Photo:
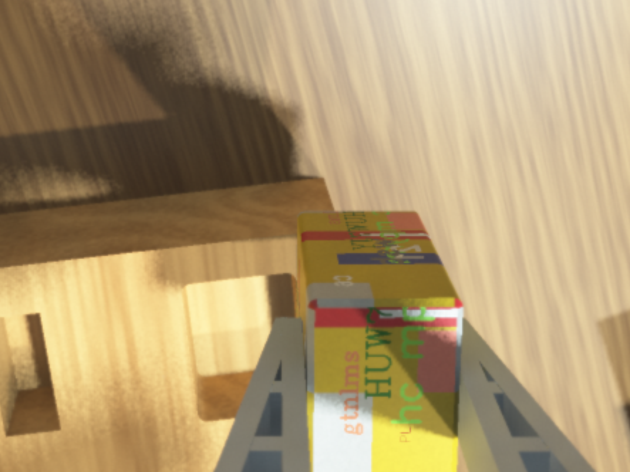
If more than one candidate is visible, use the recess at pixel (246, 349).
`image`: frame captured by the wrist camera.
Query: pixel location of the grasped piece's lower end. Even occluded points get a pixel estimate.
[356, 291]
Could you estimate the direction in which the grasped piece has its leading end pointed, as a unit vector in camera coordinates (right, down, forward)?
[-0.01, -0.20, 0.98]
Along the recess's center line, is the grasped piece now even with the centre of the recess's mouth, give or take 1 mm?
no
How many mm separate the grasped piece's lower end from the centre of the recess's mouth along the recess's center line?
23 mm
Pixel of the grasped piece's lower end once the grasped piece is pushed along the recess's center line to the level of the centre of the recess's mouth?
[339, 238]
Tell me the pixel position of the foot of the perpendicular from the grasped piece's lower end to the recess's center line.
[252, 412]
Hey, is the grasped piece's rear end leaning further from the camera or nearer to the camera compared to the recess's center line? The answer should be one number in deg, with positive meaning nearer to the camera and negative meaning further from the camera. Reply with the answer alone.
6.7
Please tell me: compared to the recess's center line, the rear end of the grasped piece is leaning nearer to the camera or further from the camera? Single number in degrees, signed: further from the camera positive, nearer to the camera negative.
-6.7
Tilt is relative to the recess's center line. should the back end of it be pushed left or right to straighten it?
right
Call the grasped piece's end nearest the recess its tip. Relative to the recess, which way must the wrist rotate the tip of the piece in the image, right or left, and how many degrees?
Left, 2.4 degrees
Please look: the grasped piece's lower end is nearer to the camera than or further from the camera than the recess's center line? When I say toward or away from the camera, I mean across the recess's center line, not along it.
nearer
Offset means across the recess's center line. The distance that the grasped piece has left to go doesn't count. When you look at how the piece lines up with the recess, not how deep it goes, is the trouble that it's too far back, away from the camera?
No
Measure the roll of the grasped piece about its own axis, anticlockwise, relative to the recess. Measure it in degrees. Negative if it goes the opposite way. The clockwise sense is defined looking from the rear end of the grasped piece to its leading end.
-5.4
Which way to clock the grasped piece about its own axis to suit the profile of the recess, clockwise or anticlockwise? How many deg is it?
anticlockwise, 5.4°
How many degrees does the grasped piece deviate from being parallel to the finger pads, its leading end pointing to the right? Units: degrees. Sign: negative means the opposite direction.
-1.1
